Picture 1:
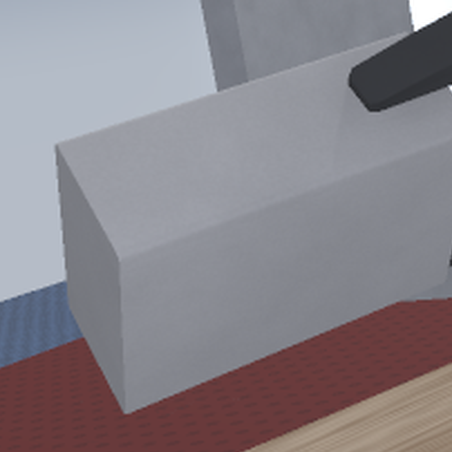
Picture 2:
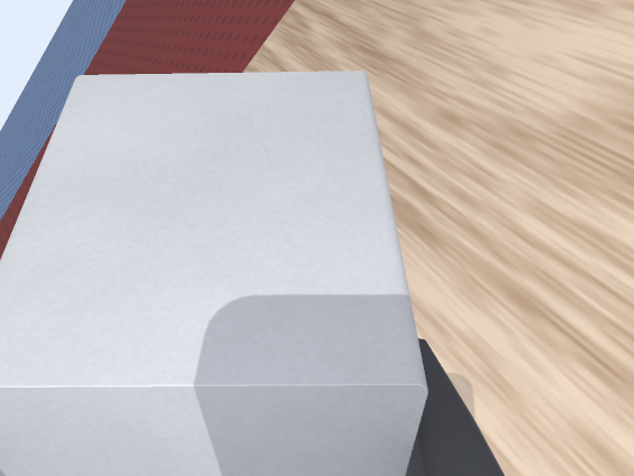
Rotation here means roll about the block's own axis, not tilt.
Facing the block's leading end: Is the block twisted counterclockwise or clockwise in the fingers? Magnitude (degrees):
Clockwise, 2°
